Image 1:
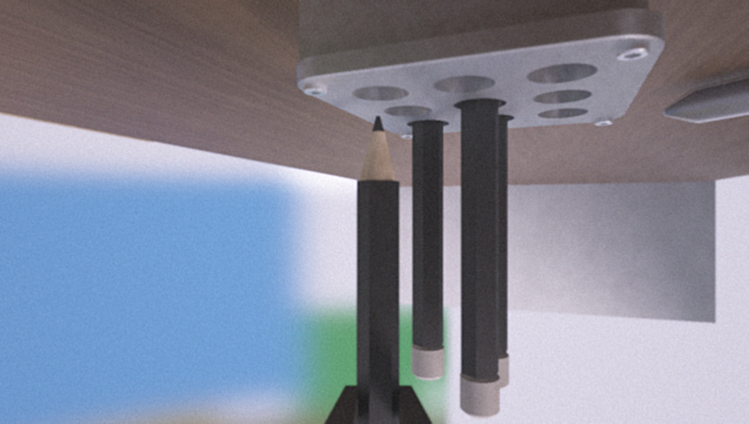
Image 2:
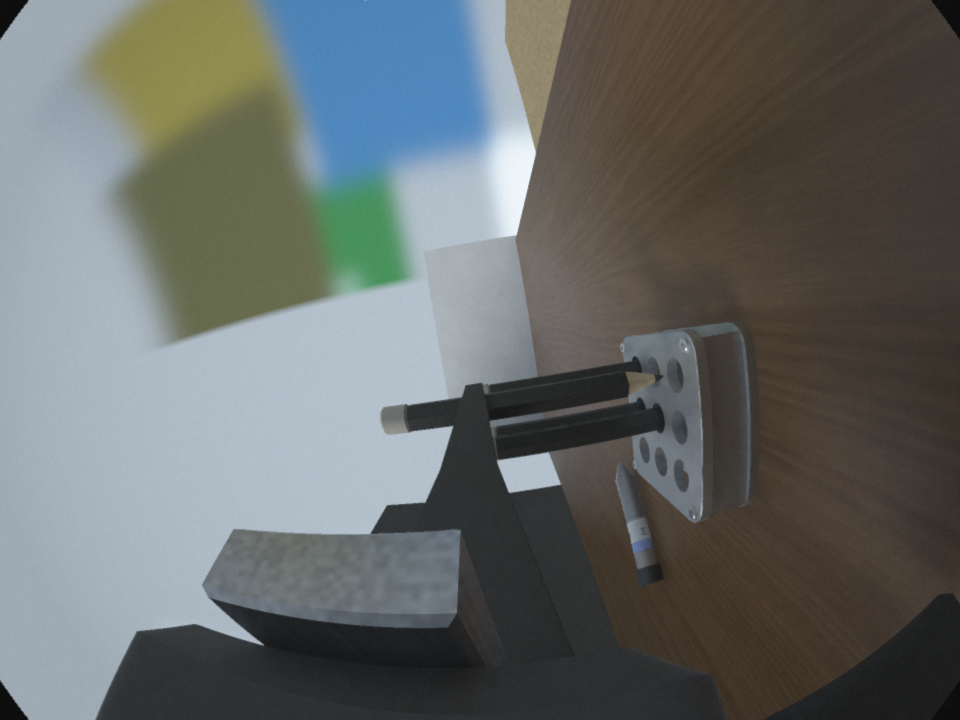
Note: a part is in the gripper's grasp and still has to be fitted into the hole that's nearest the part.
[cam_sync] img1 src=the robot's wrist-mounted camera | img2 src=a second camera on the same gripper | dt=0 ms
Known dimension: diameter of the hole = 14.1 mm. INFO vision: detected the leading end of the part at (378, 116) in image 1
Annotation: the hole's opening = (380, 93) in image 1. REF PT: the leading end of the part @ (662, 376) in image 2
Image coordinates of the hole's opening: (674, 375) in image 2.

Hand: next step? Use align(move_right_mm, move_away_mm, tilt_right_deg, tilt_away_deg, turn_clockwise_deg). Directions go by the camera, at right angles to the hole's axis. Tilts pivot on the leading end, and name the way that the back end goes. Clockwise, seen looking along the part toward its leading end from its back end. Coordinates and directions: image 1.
align(0.6, 0.1, 0, 0, 0)
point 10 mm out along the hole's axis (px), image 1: (380, 134)
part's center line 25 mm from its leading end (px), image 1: (378, 217)
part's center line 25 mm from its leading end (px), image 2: (602, 387)
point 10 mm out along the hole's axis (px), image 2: (652, 379)
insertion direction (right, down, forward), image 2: [0.99, -0.16, -0.06]
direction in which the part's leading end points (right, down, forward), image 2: [0.99, -0.16, -0.06]
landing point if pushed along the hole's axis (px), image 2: (674, 374)
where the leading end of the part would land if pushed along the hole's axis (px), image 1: (378, 93)
